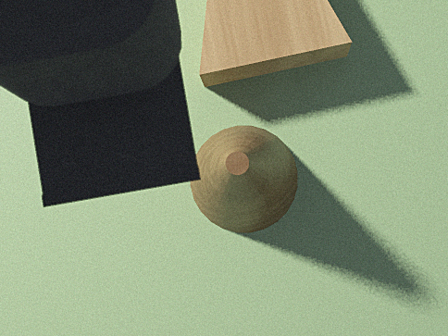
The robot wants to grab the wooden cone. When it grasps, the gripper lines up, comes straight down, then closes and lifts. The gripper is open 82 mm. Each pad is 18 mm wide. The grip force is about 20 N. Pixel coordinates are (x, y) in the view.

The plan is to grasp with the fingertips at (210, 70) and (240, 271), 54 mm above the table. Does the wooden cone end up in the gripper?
Yes
